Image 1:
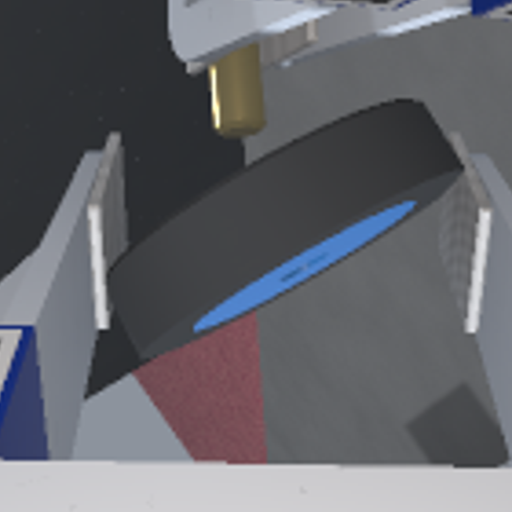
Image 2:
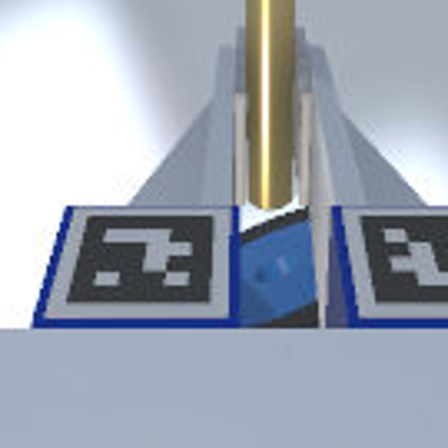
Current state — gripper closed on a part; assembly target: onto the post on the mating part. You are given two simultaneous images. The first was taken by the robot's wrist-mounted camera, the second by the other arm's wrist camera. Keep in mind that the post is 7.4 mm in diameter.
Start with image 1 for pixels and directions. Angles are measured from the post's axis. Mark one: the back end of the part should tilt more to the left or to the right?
left

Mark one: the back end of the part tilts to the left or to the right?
right

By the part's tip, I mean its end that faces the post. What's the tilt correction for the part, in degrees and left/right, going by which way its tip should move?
24° right

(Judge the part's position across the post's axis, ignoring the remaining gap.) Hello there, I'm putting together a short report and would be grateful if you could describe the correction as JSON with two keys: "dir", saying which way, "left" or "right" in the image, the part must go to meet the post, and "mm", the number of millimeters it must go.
{"dir": "left", "mm": 2.4}

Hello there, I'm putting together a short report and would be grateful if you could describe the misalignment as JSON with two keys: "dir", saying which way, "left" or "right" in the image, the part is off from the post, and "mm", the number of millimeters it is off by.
{"dir": "right", "mm": 2.4}

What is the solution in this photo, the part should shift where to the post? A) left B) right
A

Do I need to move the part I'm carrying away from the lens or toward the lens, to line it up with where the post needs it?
I need to move it away from the lens.

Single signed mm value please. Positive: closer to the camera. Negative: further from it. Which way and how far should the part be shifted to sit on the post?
-3.1
